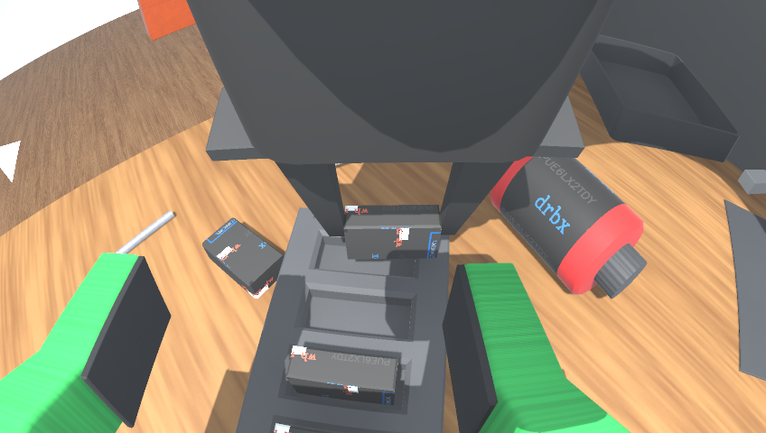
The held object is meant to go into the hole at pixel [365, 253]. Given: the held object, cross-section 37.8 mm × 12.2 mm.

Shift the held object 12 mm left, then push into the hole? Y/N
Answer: No. Twist the held object 7 deg clockwise, as seen from its tail end. Then make that move, and slide it straight in.
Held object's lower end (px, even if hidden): x=392, y=248
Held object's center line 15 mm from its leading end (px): x=392, y=226
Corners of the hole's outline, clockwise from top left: x=322, y=233, x=416, y=241, x=413, y=274, x=313, y=265
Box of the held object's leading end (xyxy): [349, 238, 434, 258]
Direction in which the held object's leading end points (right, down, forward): [0.01, 0.66, 0.75]
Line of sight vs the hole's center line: 36 deg
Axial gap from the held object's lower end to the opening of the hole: 6 mm
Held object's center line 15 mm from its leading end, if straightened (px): x=392, y=226
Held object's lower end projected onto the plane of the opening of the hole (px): x=391, y=255
